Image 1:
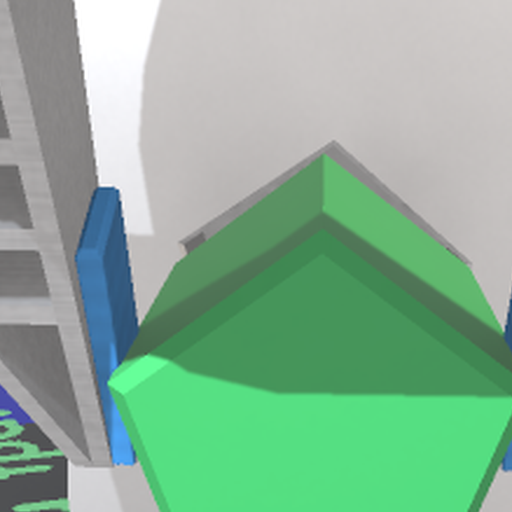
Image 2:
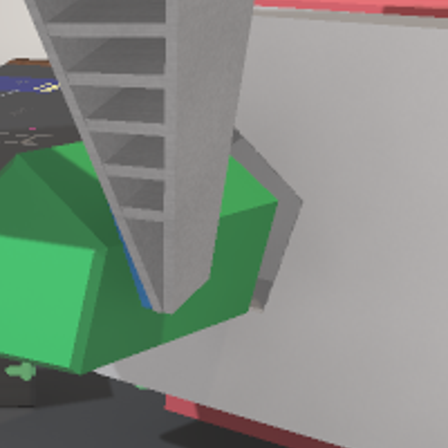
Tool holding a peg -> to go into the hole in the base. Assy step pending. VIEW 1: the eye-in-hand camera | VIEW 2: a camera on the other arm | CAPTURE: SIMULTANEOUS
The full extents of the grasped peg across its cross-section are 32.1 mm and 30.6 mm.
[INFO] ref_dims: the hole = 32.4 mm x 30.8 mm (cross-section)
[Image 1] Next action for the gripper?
Turn the peg 3 deg clockwise, as seen from its rear end. Then guide it straight in.
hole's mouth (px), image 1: (321,301)
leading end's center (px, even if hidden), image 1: (321,309)
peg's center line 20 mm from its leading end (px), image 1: (320,364)
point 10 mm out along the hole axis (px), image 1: (321,322)
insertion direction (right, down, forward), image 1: [0.03, -0.41, 0.91]
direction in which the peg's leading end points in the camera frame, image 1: [0.03, -0.44, 0.90]
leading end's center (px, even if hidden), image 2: (201,222)
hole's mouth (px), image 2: (216,218)
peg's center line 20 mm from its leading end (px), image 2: (122,244)
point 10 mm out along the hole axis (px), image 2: (179,227)
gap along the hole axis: 3.9 mm
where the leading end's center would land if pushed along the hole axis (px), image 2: (216,219)
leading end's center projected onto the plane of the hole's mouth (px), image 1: (321,301)
